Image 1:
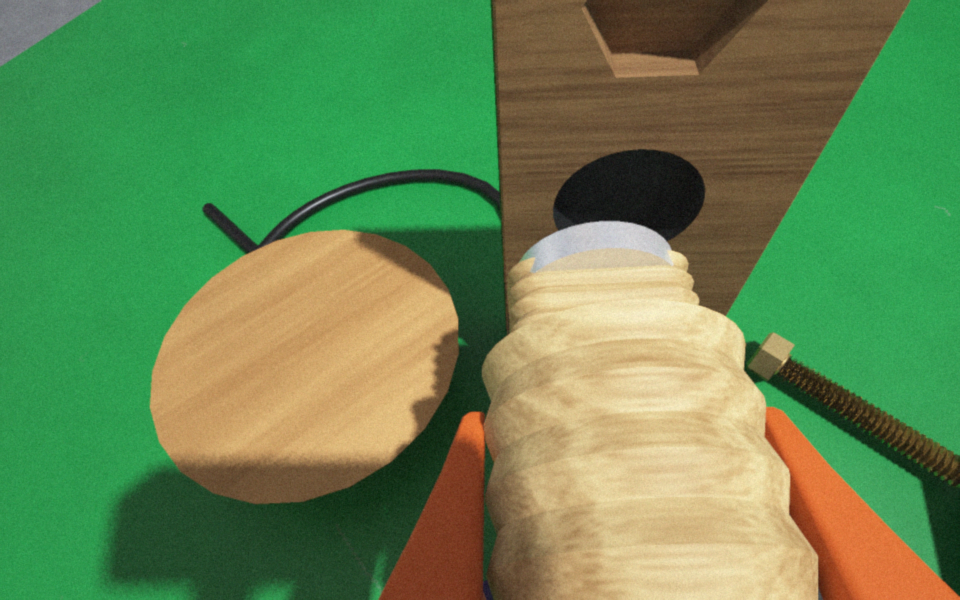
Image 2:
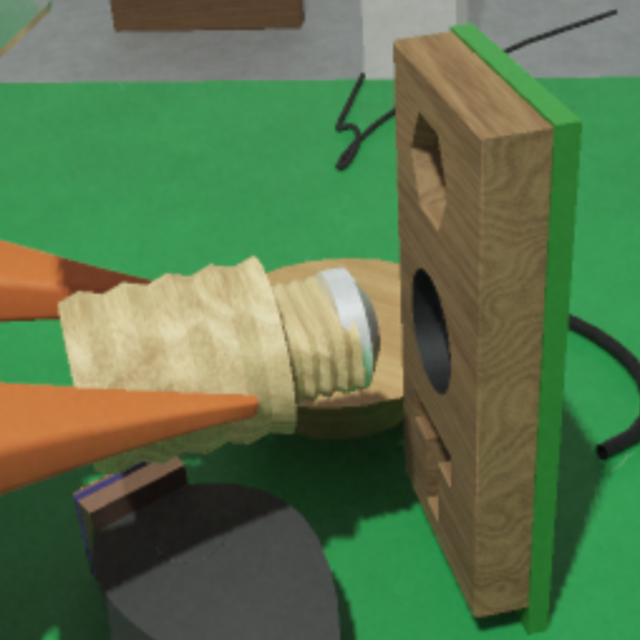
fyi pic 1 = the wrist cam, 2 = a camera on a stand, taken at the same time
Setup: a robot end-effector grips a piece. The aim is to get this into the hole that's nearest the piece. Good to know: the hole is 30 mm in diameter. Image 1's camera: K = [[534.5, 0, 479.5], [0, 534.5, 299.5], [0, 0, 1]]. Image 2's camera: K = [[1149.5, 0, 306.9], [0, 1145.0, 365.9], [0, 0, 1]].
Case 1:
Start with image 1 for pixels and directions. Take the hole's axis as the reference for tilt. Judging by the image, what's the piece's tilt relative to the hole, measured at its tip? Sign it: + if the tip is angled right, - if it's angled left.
-3°

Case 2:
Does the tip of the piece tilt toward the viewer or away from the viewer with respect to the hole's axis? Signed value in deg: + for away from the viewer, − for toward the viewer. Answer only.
-1

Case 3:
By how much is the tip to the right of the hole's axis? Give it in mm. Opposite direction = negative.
-8.4

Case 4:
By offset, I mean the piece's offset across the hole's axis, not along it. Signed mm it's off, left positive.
8.4 mm
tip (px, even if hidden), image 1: [589, 257]
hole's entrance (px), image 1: [626, 207]
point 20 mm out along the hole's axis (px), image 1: [640, 287]
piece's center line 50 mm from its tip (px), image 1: [636, 535]
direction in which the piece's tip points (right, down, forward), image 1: [-0.02, -0.83, 0.56]
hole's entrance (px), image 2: [430, 331]
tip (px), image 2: [370, 324]
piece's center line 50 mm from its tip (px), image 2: [162, 369]
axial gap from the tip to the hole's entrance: 12.2 mm
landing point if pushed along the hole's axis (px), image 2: [419, 315]
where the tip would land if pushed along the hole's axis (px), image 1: [584, 210]
